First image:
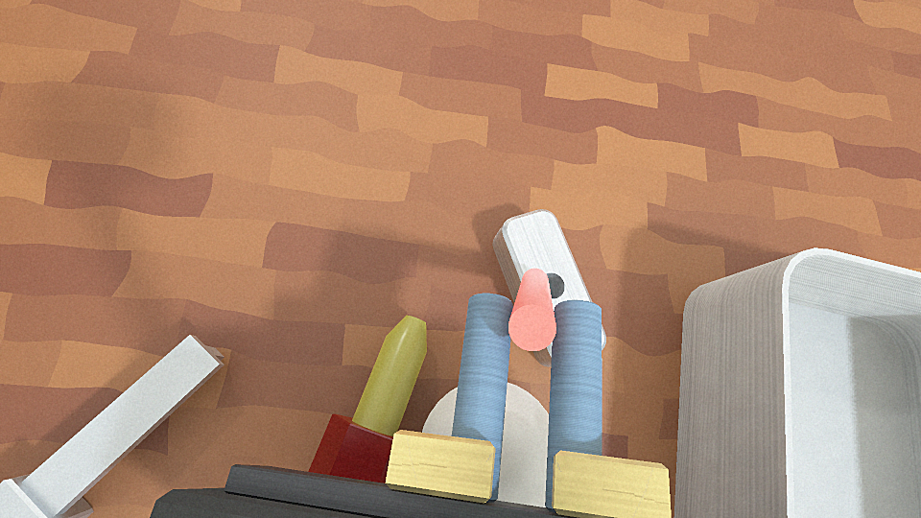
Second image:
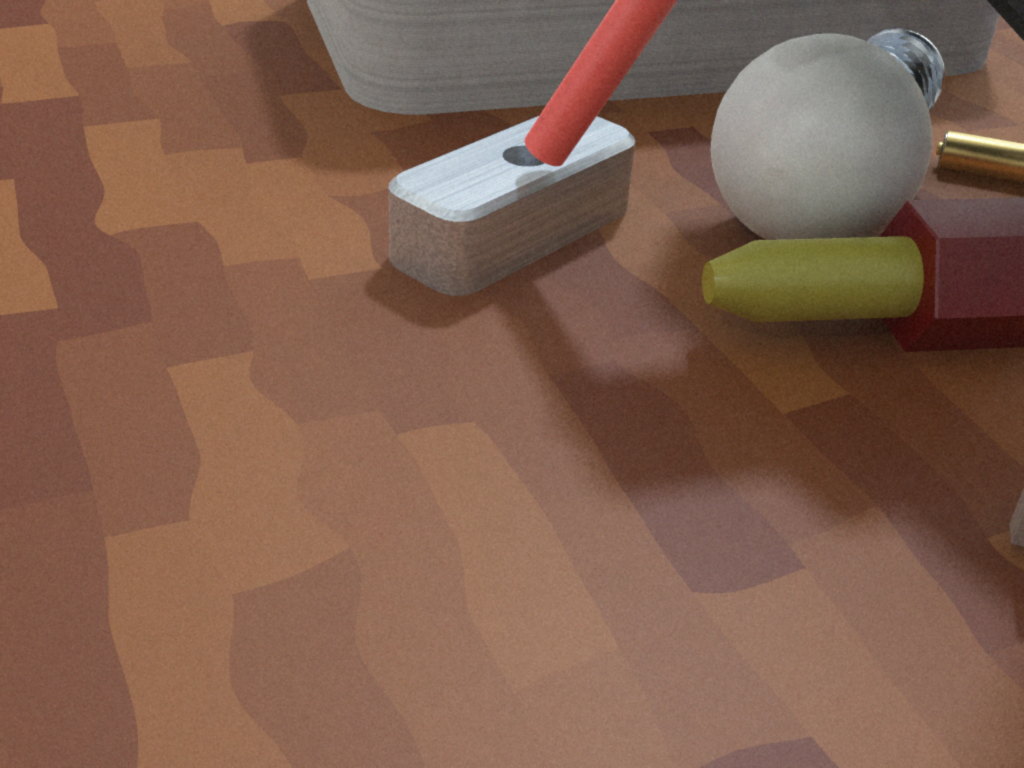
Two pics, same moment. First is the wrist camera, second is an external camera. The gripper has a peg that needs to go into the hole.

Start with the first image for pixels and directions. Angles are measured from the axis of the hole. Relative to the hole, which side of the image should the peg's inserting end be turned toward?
Left
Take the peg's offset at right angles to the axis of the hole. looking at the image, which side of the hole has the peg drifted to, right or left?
left
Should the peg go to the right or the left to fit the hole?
It should go to the right.
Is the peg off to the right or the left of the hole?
It's off to the left.
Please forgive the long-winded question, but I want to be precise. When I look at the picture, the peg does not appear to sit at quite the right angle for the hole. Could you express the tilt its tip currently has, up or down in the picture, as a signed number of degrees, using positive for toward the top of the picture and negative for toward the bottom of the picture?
+20°
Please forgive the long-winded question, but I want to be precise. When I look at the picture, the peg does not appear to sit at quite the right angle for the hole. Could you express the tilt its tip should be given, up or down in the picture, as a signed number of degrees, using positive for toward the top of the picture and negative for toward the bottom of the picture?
-20°
